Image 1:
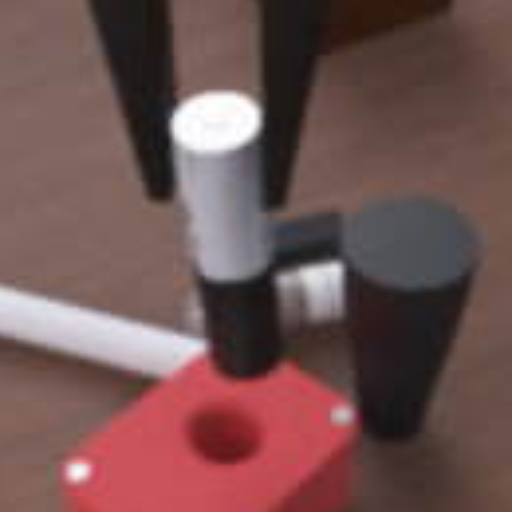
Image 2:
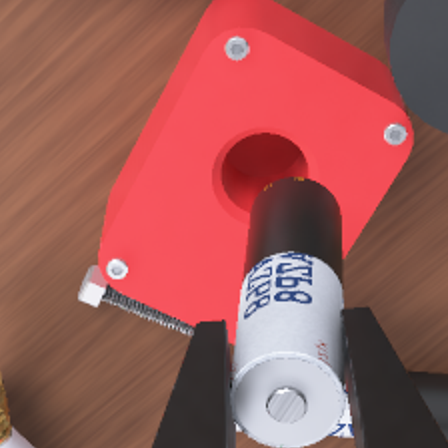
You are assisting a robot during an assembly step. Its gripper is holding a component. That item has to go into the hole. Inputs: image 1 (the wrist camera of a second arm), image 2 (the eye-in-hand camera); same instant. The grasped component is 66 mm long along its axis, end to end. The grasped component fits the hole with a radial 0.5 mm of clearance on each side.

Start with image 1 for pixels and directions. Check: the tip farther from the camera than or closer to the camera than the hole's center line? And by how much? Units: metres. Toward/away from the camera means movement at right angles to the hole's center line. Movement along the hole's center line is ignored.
0.0010 m farther
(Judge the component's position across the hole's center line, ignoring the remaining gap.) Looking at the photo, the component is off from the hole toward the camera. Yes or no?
No
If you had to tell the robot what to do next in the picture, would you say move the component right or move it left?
I'd say move it left.
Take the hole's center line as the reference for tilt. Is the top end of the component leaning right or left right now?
Left
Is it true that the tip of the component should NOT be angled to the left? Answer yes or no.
no
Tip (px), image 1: [247, 355]
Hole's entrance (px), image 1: [227, 431]
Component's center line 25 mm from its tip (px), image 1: [236, 276]
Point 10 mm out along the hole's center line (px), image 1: [225, 404]
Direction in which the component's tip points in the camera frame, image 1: [0.10, 0.55, 0.83]
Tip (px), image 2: [296, 218]
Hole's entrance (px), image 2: [265, 178]
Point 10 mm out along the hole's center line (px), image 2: [267, 197]
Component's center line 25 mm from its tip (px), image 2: [293, 278]
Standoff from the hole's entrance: 0.0259 m
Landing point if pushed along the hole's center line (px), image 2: [289, 168]
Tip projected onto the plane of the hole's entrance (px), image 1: [249, 427]
